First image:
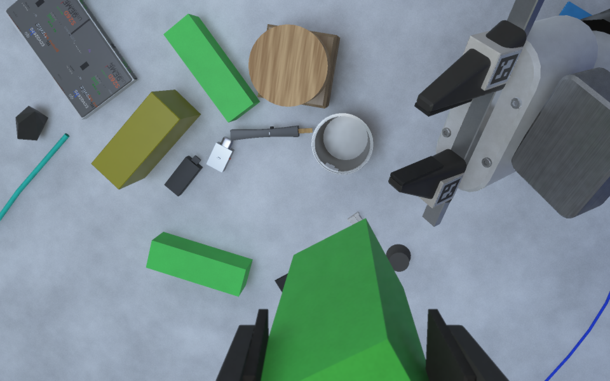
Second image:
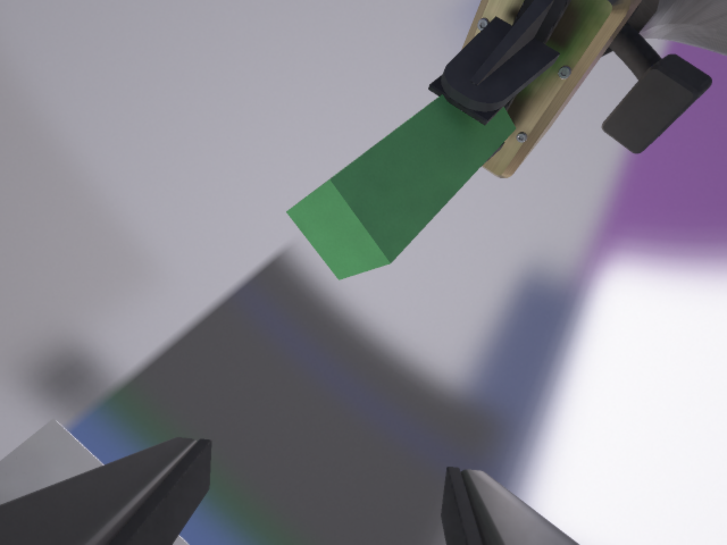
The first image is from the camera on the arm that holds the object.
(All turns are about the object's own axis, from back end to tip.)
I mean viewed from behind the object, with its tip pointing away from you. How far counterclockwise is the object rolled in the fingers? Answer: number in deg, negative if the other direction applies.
29
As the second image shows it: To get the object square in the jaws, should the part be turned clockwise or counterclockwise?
counterclockwise
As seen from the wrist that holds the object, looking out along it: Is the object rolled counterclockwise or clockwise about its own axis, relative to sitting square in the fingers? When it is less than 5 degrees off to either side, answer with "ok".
counterclockwise
